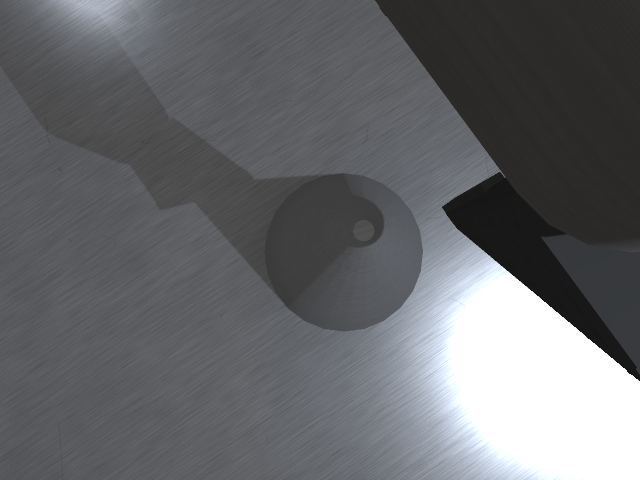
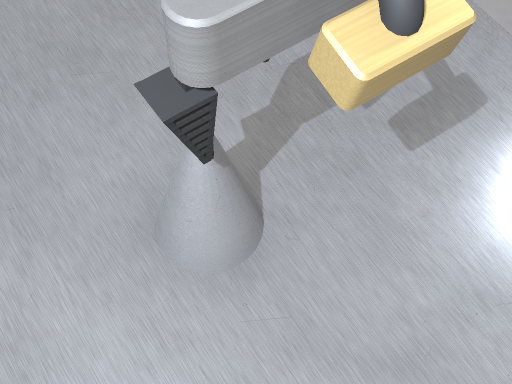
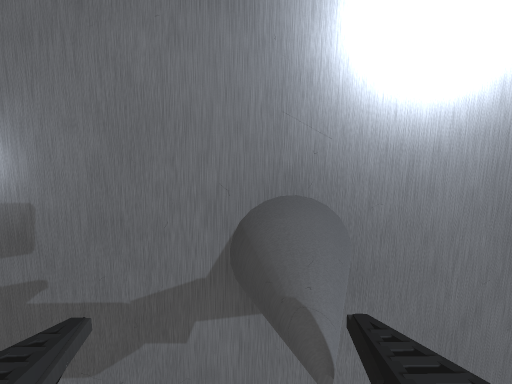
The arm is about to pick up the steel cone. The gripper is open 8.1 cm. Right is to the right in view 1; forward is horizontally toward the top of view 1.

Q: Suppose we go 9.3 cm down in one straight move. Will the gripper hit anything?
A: Yes.
